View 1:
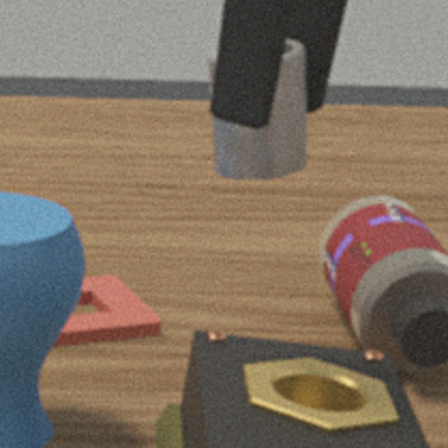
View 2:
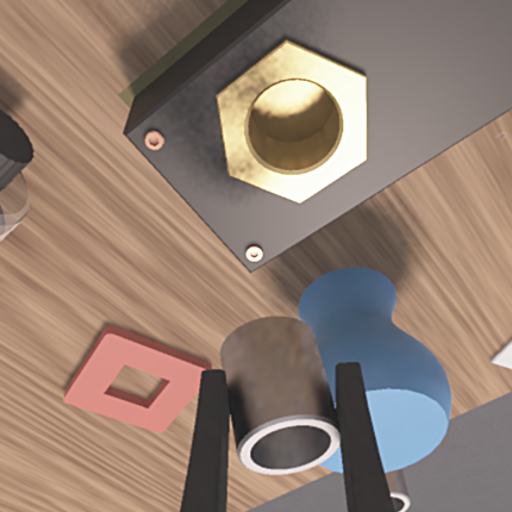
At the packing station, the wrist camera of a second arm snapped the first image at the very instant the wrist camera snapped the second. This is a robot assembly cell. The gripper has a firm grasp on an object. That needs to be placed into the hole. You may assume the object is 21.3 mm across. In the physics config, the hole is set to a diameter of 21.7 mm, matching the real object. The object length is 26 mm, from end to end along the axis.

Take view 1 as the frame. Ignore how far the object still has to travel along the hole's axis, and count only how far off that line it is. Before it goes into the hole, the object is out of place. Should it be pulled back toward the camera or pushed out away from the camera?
Pulled back
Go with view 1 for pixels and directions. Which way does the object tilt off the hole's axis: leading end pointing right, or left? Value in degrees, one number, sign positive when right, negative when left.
12
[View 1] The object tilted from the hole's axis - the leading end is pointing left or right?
right
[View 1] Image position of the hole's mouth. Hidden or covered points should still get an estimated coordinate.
(320, 389)
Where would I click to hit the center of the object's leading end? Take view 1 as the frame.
(260, 165)
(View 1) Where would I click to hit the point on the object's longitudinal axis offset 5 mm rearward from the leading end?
(259, 143)
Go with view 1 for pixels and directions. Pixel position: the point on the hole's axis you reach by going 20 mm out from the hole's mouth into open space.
(338, 309)
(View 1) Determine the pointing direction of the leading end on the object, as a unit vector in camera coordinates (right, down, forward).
[0.10, 0.84, 0.53]
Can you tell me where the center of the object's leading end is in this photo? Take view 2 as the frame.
(267, 349)
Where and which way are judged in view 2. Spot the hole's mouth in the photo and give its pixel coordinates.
(294, 129)
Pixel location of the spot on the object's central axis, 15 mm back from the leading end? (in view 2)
(280, 404)
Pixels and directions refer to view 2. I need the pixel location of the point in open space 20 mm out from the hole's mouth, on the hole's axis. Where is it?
(297, 169)
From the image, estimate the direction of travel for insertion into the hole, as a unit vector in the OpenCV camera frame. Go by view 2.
[0.02, -0.70, 0.72]
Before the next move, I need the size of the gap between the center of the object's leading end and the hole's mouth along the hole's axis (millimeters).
43.7
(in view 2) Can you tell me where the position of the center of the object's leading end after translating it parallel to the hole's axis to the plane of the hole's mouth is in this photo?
(265, 240)
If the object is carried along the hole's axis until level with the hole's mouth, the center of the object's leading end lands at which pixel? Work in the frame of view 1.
(227, 341)
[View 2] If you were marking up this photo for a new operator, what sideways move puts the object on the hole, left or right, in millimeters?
Right, 8.4 mm
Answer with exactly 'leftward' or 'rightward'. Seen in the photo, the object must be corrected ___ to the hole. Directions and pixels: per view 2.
rightward
